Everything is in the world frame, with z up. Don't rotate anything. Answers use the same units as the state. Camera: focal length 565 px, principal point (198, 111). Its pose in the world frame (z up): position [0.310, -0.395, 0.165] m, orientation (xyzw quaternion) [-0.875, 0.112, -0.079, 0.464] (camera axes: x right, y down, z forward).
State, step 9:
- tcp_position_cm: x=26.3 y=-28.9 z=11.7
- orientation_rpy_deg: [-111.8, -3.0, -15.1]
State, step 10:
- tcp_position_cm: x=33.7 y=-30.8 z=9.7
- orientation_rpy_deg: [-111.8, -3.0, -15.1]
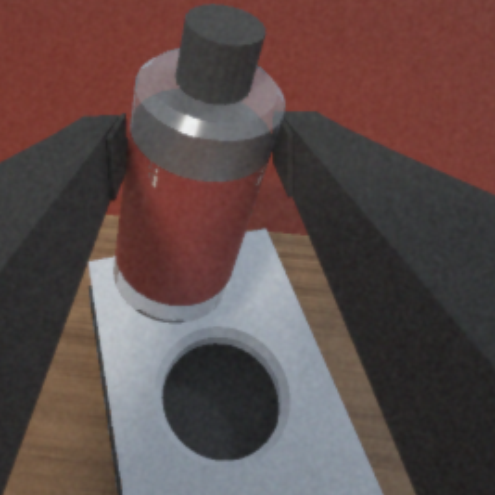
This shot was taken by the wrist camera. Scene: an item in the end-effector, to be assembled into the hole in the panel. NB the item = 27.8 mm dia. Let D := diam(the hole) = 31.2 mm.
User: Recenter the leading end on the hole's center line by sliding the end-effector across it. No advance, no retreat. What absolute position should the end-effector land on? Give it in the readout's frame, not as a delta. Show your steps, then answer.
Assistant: Now at x=33.7 y=-30.8 z=9.7
Move by x=1.1 y=-1.8 z=-0.2
x: 33.7 + 1.1 = 34.8
y: -30.8 - 1.8 = -32.6
z: 9.7 - 0.2 = 9.5
Final answer: x=34.8 y=-32.6 z=9.5
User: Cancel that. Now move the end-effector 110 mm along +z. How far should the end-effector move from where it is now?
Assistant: x=0.0 y=0.0 z=11.0
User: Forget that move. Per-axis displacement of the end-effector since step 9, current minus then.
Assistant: x=7.4 y=-1.9 z=-2.0
